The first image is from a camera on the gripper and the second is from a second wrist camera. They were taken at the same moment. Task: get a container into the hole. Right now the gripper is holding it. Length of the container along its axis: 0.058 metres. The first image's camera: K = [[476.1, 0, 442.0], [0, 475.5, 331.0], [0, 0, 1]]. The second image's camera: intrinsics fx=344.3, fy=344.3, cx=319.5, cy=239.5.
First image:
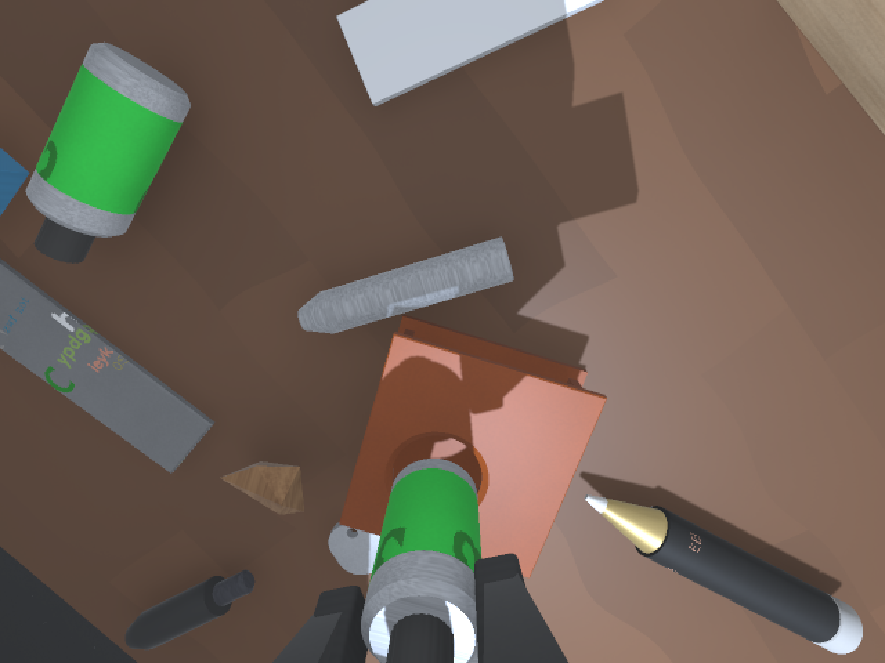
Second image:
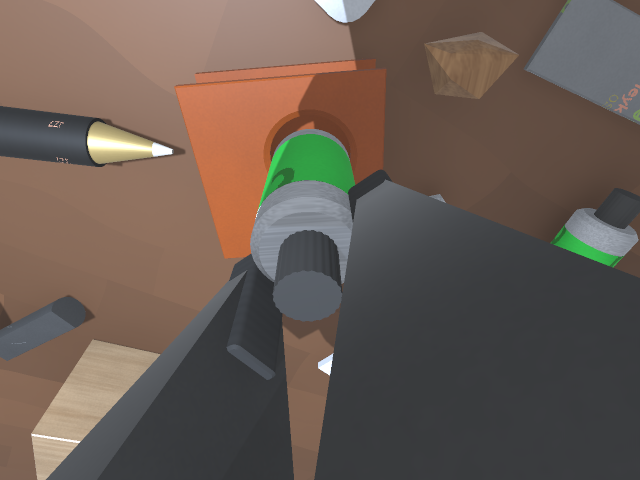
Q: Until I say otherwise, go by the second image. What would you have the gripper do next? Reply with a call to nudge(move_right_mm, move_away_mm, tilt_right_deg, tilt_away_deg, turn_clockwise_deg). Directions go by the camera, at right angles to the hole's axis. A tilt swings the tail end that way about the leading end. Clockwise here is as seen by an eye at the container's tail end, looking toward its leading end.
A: nudge(-0.2, 0.2, 0, 0, 0)
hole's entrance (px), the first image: [436, 479]
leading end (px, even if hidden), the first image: [434, 492]
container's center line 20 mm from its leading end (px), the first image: [430, 542]
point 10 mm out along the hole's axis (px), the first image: [434, 499]
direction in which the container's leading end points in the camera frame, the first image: [0.03, -0.27, 0.96]
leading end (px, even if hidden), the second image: [311, 165]
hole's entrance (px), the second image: [310, 158]
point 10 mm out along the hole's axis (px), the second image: [310, 170]
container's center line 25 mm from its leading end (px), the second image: [310, 204]
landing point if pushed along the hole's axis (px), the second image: [311, 157]
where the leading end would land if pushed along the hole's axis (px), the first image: [435, 479]
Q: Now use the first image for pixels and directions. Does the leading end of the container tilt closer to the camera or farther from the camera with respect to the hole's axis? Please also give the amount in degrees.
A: 0.3 deg closer
